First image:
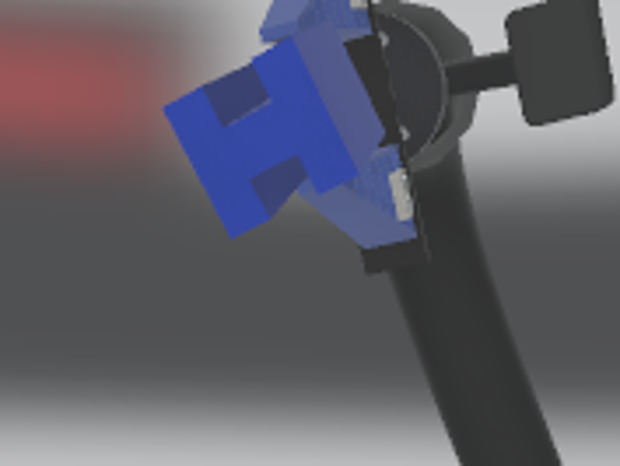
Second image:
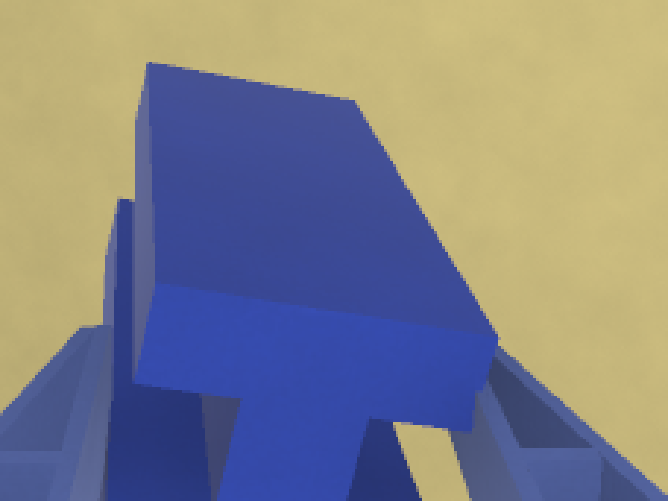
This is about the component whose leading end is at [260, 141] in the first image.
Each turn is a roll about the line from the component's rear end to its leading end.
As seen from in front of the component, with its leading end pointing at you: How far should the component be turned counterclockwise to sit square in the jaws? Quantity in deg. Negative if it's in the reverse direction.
-13
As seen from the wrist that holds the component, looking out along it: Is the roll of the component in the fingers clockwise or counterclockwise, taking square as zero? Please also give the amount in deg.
13° clockwise
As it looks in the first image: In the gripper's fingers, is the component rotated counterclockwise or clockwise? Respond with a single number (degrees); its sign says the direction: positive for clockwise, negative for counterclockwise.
-13
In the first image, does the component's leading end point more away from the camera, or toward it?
Toward
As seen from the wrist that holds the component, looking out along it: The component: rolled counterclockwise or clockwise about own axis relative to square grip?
Clockwise
